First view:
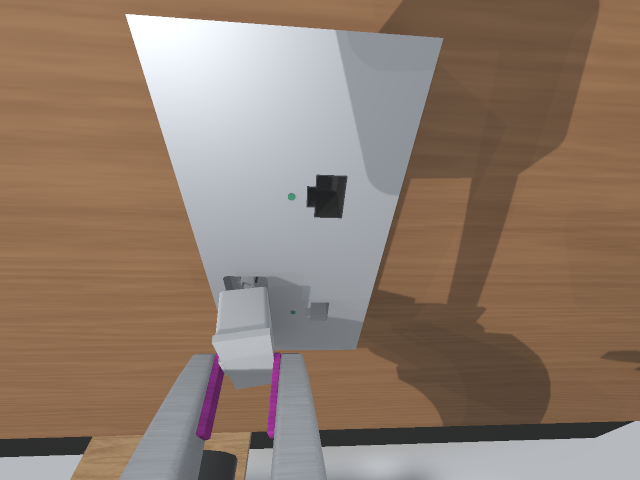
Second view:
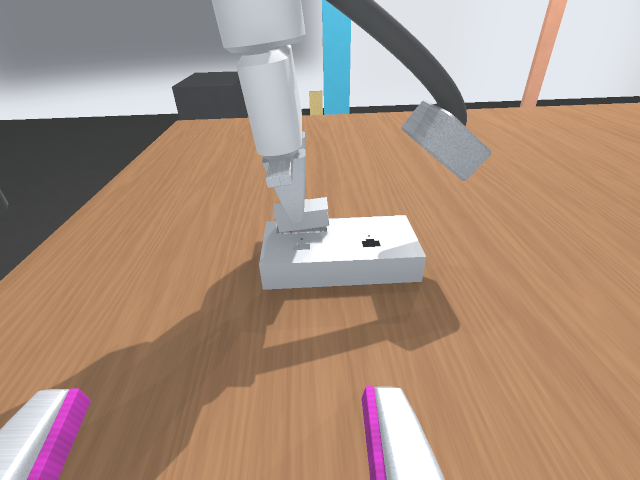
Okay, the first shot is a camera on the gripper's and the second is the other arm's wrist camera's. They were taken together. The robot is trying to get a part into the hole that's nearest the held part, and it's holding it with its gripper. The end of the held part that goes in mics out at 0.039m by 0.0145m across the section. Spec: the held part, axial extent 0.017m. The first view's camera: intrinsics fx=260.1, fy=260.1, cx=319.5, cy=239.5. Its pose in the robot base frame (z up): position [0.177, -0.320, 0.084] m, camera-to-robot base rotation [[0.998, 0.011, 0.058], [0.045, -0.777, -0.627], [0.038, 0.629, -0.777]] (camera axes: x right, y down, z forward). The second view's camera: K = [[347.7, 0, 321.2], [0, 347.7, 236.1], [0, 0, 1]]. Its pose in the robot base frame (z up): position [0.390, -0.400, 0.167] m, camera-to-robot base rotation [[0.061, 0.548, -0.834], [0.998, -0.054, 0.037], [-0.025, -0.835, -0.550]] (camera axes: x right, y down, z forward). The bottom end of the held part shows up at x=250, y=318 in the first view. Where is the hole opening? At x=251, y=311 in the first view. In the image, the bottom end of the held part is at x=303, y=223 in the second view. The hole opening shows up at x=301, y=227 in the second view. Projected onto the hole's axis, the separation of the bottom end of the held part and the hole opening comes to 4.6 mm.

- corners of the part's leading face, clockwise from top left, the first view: x=218, y=290, x=266, y=285, x=273, y=339, x=238, y=344
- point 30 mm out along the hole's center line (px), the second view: x=299, y=193

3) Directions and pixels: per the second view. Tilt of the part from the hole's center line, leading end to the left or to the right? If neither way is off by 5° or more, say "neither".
right

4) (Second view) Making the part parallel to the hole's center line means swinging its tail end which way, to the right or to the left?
right
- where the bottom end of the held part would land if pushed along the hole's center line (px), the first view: x=252, y=308

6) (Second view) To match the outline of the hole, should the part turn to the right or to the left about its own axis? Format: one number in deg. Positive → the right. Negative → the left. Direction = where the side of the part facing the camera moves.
0
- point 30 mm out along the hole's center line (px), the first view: x=234, y=397
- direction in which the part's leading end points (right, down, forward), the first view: [-0.18, -0.70, 0.69]

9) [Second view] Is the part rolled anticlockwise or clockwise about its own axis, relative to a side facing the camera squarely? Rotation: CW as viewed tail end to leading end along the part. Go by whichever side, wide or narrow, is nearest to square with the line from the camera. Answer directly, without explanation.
clockwise
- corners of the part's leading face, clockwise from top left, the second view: x=279, y=220, x=328, y=214, x=329, y=226, x=278, y=232
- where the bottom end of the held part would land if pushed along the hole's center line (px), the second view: x=304, y=228

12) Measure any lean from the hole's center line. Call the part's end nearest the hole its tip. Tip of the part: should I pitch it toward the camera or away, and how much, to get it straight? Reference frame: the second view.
Toward, 8°
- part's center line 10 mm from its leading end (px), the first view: x=250, y=345

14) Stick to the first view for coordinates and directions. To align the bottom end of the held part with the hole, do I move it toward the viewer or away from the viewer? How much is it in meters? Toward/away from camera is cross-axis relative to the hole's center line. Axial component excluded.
0.0021 m away

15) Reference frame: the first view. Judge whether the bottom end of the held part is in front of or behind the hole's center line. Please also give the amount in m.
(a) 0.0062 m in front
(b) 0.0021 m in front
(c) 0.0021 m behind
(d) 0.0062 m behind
b
